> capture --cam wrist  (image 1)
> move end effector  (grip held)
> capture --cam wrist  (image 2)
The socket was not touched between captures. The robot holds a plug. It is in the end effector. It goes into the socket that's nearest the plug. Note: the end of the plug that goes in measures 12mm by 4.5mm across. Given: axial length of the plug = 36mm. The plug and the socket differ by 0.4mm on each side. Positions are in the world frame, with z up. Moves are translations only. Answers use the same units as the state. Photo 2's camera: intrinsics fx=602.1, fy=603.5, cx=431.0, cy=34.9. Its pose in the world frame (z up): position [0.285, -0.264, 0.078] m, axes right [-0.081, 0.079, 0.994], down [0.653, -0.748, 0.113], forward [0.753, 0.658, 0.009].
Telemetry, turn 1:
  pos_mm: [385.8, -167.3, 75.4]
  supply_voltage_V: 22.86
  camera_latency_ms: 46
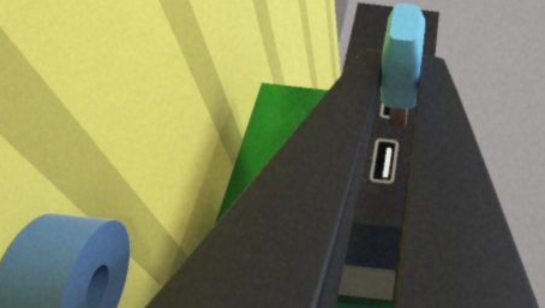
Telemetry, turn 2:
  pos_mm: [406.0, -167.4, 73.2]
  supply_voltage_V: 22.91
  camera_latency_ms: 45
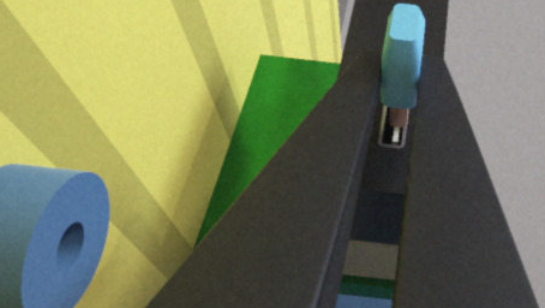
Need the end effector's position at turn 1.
[385.8, -167.3, 75.4]
